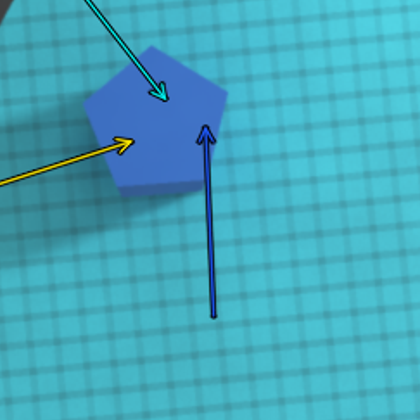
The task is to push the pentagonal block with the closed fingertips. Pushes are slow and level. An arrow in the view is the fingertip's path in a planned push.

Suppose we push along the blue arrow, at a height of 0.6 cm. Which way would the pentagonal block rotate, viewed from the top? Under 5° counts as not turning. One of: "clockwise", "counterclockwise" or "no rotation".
counterclockwise

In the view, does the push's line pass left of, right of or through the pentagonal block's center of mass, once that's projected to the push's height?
Right of it

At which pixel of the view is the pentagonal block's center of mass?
[157, 130]

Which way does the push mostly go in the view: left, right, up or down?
up
